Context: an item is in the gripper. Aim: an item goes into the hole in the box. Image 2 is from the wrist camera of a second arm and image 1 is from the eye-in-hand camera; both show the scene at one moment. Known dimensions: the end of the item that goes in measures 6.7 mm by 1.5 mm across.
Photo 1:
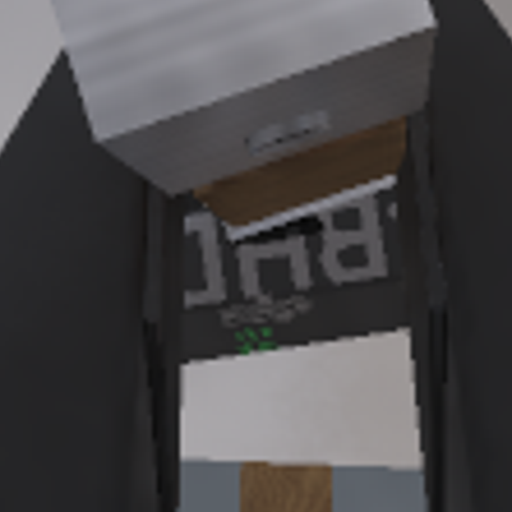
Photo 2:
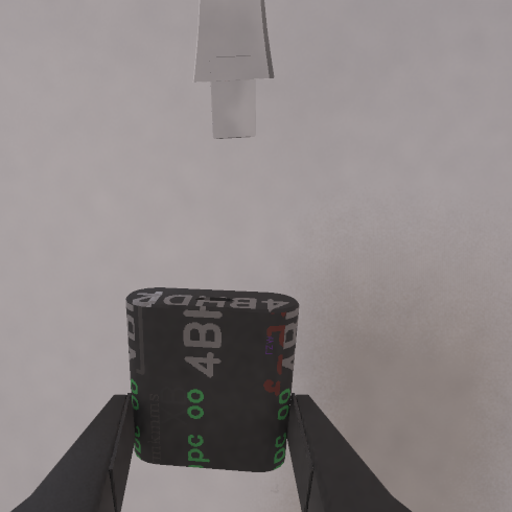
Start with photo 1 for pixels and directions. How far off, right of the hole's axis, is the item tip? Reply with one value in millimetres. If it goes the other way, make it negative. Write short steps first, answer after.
Leading end at (317, 182), hole at (276, 226)
Gap along the axis ≈ 26.7 mm
Pushed straight in, it lands at (315, 246)
Its miss has a component of 39.2 px right
Scale that way ≈ 13.64 px/mm
Offset = 39.2 / 13.64 = 2.9 mm
So: 2.9

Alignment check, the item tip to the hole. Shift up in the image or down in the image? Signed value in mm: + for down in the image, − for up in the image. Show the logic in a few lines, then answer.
Leading end at (317, 182), hole at (276, 226)
Gap along the axis ≈ 26.7 mm
Pushed straight in, it lands at (315, 246)
Its miss has a component of 20.8 px down in the image
Scale that way ≈ 13.65 px/mm
Offset = 20.8 / 13.65 = 1.5 mm
So: -1.5

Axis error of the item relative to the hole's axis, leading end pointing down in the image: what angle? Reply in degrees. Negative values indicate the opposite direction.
-6

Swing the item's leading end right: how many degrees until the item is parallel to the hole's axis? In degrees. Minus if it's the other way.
-2

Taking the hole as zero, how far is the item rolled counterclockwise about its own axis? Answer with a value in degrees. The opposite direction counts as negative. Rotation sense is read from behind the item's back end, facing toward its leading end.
10

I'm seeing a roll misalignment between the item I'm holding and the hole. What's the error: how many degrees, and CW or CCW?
10° CCW
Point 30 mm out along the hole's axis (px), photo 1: (270, 147)
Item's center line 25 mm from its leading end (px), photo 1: (301, 144)
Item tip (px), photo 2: (233, 137)
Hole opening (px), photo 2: (215, 299)
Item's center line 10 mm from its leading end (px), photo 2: (232, 62)
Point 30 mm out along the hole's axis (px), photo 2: (219, 114)
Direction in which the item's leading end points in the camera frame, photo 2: [0.05, 0.86, 0.50]
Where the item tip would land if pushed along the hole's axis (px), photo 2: (228, 302)

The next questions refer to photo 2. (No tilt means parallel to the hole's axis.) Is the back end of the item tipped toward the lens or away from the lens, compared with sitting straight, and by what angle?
Toward the lens, 5°

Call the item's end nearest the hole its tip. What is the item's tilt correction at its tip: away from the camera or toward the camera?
The tip needs 5° toward the camera.
